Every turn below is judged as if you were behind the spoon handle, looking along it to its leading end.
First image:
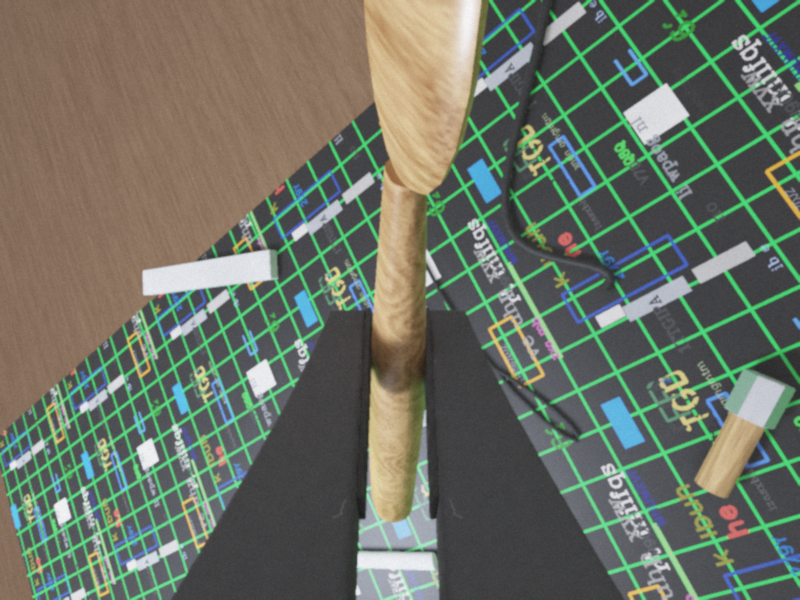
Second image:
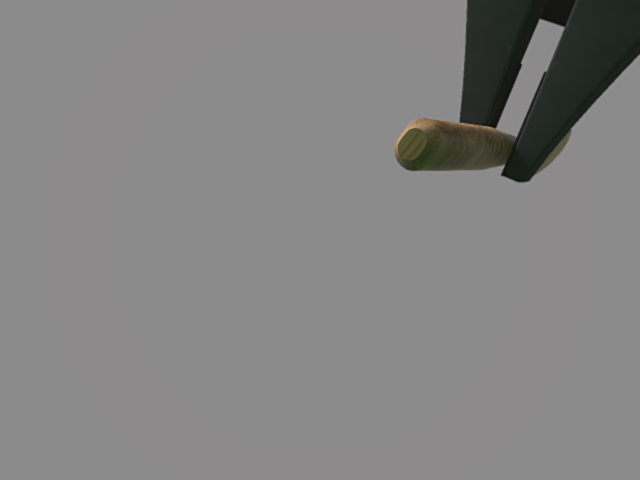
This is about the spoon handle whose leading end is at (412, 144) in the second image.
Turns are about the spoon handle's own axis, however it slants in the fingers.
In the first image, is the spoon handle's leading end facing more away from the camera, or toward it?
away
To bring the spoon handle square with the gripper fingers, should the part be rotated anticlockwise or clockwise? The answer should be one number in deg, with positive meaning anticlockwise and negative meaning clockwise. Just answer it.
-18
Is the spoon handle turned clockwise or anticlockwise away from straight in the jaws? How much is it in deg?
anticlockwise, 18°
